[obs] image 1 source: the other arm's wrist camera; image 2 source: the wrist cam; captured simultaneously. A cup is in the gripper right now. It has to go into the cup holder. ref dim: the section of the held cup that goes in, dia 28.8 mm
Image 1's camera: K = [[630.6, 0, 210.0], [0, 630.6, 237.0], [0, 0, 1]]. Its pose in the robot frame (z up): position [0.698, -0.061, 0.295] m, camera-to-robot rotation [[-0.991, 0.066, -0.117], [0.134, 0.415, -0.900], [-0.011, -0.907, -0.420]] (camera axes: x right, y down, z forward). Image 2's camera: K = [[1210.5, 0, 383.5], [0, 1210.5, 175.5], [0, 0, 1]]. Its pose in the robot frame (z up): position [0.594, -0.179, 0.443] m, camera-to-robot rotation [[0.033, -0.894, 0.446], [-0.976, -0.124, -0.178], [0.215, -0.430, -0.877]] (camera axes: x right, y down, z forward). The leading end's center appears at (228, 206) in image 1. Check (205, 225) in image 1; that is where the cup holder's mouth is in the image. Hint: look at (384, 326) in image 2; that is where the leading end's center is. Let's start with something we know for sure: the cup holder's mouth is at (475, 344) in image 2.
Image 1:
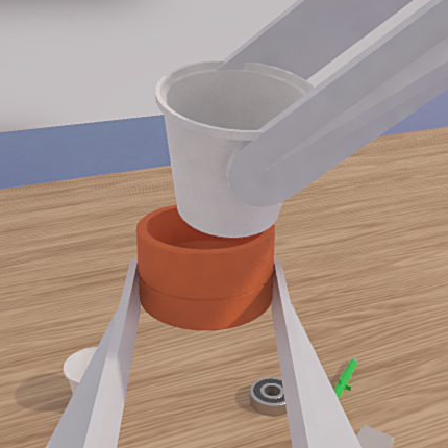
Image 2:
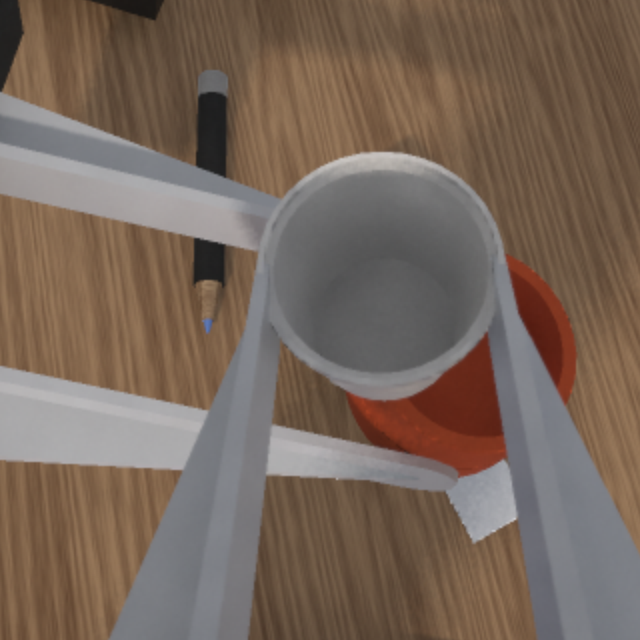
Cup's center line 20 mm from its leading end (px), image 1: (233, 143)
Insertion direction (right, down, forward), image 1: [0.00, 0.92, 0.39]
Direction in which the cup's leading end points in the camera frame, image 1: [-0.06, 0.79, 0.61]
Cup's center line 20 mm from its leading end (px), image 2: (382, 292)
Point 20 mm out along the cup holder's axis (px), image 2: (507, 314)
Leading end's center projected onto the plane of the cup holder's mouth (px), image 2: (366, 348)
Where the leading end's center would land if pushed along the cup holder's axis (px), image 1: (227, 253)
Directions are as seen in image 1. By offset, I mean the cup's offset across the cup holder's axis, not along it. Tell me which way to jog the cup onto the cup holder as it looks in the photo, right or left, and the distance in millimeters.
Left, 7 millimeters
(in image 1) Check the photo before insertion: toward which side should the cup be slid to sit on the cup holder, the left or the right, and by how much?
The left, 7 mm
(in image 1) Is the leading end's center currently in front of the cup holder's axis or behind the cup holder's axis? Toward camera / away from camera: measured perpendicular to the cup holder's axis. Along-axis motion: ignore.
In front
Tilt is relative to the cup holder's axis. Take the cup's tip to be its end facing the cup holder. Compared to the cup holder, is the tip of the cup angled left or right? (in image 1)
Left.
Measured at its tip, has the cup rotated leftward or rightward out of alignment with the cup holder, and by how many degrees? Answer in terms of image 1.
Leftward, 3°
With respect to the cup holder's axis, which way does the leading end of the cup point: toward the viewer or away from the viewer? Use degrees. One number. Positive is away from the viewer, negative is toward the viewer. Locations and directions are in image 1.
15
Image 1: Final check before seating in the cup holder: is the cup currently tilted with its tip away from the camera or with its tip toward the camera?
It is tilted with its tip 15° away from the camera.
